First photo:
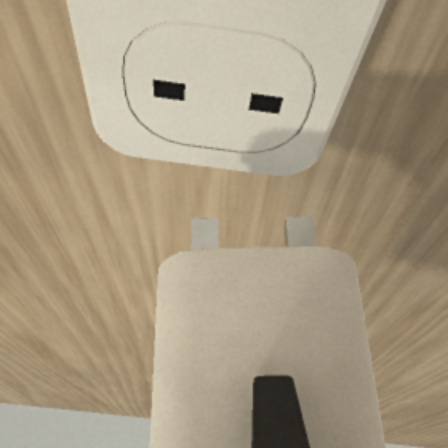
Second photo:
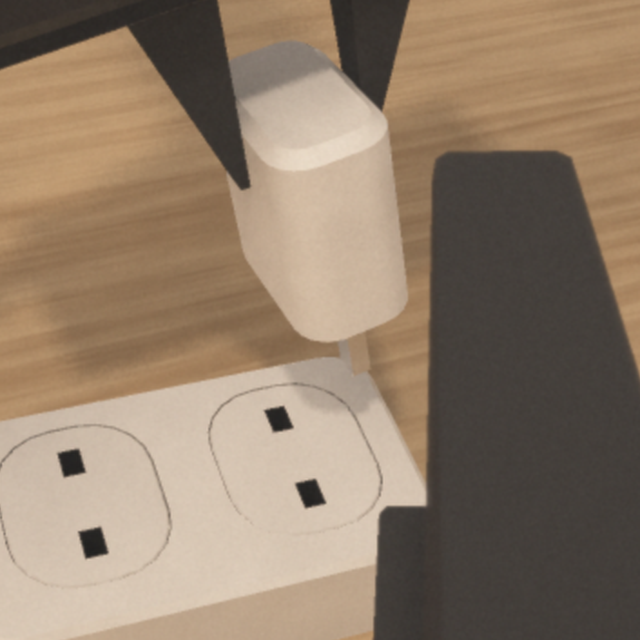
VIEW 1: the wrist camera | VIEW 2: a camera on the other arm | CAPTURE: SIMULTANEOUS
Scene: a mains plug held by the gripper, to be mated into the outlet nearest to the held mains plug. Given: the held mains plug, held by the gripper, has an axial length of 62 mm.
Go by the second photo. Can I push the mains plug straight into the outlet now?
No. Tilt the mains plug's tail end 11 degrees to the right, pivoting on its tip. Turn it 5 degrees clockwise, as seen from its tail end. Shift the mains plug 6.0 mm to the left and 14.9 mm toward the viewer. Then guide it straight in.
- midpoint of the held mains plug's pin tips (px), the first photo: (251, 221)
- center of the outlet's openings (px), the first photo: (217, 97)
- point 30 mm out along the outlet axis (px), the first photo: (203, 213)
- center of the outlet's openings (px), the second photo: (294, 455)
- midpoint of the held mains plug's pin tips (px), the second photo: (333, 335)
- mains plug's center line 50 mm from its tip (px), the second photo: (301, 146)
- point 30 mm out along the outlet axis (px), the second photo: (302, 359)
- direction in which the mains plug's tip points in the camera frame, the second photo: [0.15, 0.75, 0.64]
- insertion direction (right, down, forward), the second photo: [-0.05, 0.74, 0.67]
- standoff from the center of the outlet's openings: 23.3 mm
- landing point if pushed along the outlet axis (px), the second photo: (326, 408)
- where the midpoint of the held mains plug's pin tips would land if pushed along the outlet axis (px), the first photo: (258, 139)
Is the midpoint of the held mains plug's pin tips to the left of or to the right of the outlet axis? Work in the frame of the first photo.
right
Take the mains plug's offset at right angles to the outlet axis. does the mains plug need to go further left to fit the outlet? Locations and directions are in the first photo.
yes
